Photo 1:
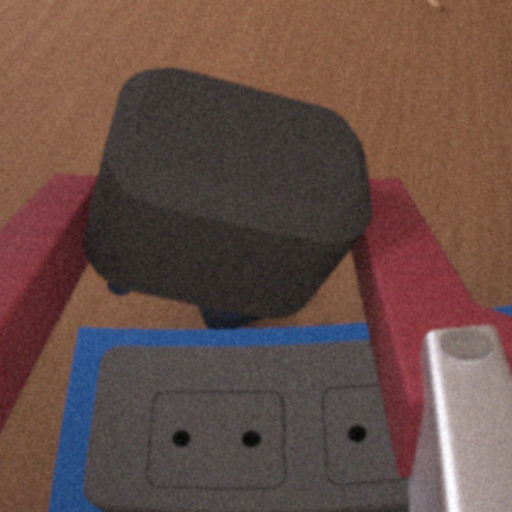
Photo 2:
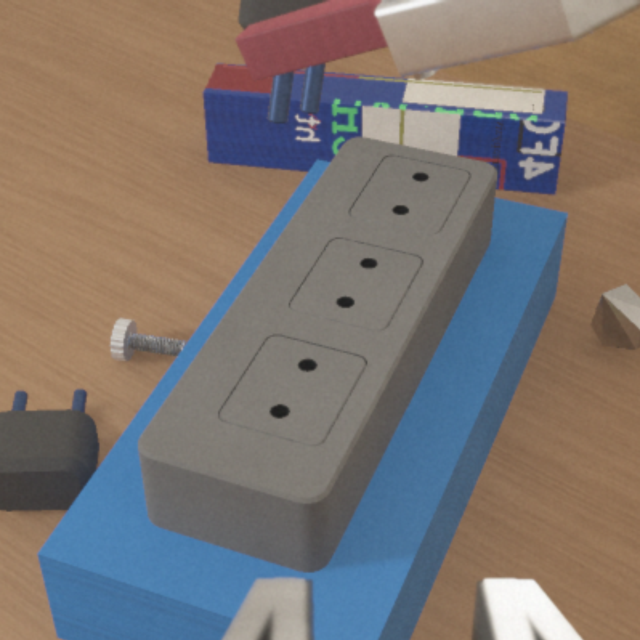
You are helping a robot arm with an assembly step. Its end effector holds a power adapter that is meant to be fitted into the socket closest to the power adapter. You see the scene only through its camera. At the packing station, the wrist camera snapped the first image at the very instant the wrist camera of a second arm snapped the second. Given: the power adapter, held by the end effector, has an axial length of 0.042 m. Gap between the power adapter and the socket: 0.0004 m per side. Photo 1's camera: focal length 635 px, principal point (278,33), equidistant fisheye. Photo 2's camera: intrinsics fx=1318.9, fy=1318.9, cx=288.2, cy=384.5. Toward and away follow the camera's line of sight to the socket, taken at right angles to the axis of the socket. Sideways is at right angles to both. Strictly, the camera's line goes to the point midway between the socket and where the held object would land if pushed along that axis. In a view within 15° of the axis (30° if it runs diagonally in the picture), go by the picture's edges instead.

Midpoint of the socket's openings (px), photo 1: (216,439)
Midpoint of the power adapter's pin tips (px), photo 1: (174,298)
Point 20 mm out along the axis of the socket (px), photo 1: (204,415)
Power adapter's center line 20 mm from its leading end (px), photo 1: (204,236)
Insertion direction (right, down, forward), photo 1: [0.06, 0.81, 0.59]
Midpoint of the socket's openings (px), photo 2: (293,387)
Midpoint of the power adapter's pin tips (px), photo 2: (293,117)
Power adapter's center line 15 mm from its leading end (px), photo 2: (303,49)
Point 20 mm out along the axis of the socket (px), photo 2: (292,330)
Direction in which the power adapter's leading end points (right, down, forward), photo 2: [-0.14, 0.92, 0.37]
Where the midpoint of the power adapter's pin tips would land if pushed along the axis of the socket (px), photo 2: (299,377)
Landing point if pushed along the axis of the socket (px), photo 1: (231,438)
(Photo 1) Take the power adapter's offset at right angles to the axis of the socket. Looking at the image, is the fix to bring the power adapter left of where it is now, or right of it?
The fix is to bring it left.
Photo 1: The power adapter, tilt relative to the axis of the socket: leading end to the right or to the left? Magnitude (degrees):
Left, 21°
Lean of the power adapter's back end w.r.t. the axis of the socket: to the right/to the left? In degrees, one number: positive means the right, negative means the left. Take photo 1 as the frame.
21
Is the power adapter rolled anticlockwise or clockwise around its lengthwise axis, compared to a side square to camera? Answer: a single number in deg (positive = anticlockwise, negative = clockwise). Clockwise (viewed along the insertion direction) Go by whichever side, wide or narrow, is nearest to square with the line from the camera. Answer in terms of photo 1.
16
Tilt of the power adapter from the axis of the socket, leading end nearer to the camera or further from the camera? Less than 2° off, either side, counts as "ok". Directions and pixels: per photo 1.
Further
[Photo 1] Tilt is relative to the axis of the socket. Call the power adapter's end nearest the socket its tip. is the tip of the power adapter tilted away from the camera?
yes
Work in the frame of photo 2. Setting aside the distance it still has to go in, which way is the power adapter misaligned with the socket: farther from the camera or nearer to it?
Farther
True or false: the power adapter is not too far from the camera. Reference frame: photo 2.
False
